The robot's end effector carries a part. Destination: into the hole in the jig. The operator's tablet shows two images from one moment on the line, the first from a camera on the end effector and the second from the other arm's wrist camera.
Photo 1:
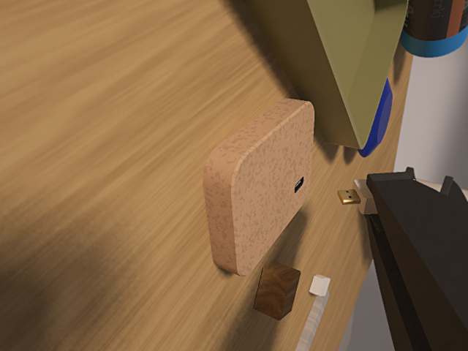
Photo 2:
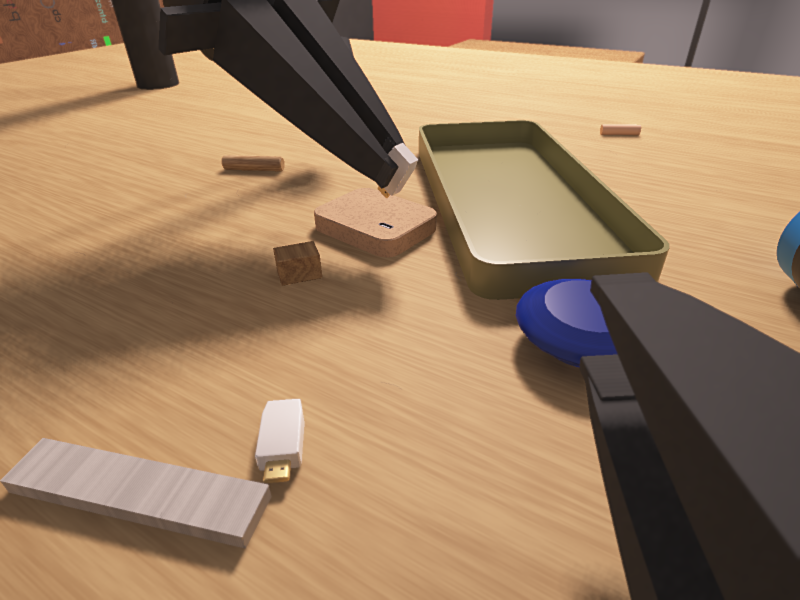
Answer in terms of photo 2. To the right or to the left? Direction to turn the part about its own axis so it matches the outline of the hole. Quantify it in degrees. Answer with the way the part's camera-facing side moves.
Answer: Hard to tell from this view: somewhere between 26 degrees left and 5 degrees right. A closer look or another angle would help.

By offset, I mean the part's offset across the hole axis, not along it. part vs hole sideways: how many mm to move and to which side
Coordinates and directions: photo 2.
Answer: 1 mm, right

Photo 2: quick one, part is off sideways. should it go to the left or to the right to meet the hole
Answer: to the right

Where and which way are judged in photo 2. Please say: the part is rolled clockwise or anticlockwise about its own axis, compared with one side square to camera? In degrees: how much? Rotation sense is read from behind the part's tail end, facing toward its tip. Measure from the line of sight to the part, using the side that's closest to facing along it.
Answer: Can't tell exactly from this view: somewhere between 30 degrees clockwise and 1 degree anticlockwise. I'd look again from closer, or from another side.

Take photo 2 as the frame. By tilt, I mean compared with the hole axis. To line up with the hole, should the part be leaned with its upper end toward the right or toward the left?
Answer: Its upper end should be leaned toward the left.

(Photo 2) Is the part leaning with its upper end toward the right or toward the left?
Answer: Its upper end is leaning toward the right.

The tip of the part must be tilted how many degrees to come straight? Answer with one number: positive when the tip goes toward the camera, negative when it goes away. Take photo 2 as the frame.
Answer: +25°

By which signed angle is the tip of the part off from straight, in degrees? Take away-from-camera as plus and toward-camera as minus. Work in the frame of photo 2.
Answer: +25°

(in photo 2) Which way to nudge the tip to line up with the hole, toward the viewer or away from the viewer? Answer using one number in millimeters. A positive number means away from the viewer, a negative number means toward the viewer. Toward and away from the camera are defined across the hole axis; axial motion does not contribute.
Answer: -3

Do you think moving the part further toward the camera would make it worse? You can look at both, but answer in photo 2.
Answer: No
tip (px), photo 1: (340, 197)
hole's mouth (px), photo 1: (299, 184)
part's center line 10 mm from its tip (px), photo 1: (364, 196)
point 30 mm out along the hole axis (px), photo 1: (370, 203)
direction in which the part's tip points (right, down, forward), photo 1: [-1.00, 0.04, -0.01]
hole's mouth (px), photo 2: (386, 225)
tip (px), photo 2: (382, 192)
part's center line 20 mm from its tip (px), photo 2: (397, 168)
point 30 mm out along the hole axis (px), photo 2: (384, 175)
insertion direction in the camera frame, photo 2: [0.01, 0.82, 0.58]
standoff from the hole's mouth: 19 mm
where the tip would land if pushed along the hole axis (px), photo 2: (383, 223)
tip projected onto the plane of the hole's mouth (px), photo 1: (296, 185)
